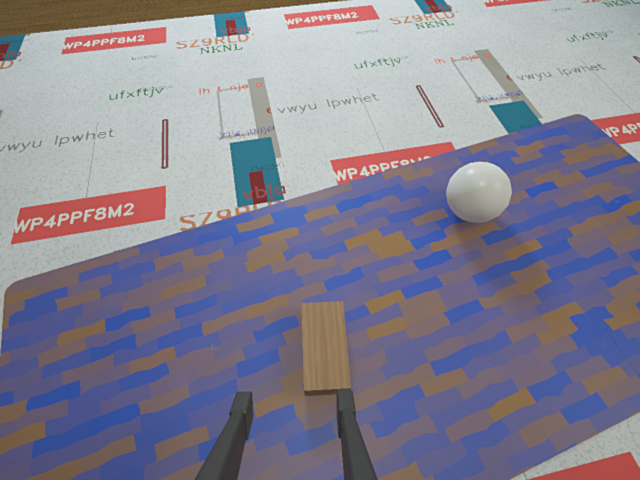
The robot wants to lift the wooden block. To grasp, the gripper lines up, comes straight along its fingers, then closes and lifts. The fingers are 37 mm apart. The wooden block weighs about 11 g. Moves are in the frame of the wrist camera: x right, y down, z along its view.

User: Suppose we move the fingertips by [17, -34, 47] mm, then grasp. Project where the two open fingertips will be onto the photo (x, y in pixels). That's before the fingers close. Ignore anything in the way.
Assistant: [297, 308] and [362, 307]

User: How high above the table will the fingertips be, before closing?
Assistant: 28 mm

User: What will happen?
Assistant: The fingers miss it, and close on air.
